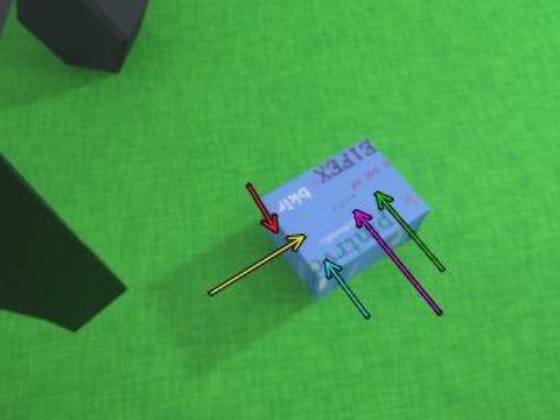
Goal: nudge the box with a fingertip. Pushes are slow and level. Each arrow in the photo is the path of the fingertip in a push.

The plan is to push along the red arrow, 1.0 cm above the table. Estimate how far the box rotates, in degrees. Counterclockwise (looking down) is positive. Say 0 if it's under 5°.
19

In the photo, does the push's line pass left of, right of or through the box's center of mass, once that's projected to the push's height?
Left of it

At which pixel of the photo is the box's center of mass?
(341, 219)

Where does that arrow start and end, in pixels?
From (248, 185) to (275, 230)
